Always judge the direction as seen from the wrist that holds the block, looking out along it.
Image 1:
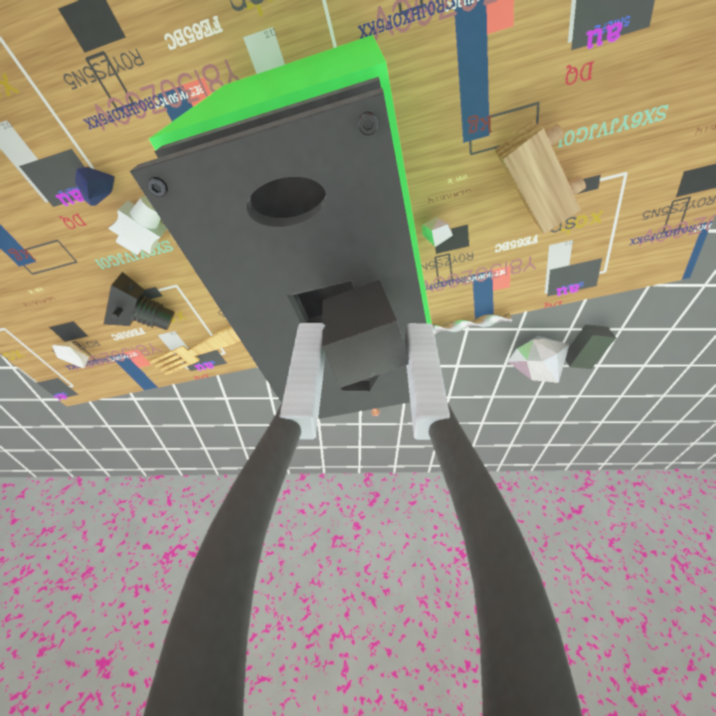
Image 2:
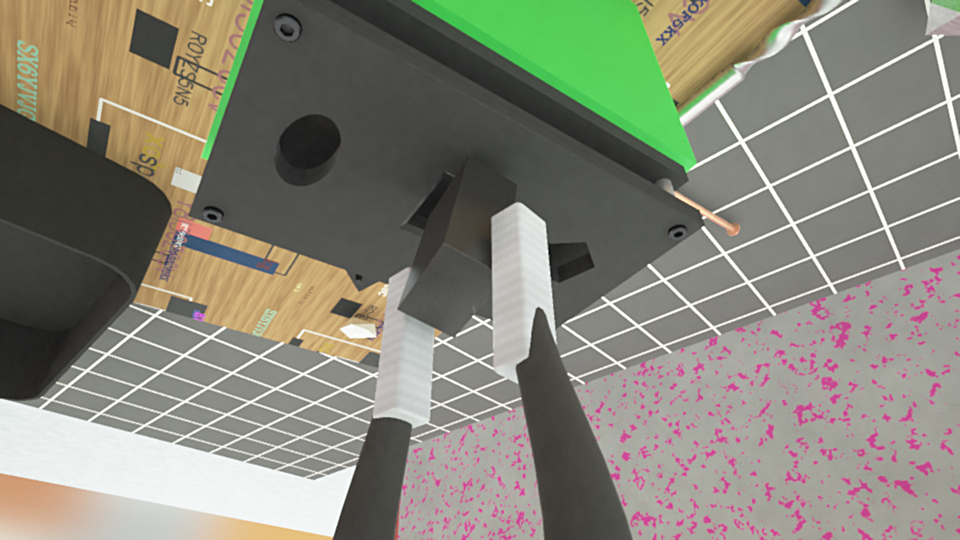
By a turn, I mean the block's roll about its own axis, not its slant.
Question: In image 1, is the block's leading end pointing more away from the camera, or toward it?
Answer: away

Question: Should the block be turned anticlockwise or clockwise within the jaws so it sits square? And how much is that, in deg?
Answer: clockwise, 19 degrees

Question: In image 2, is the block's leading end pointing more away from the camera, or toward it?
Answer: away
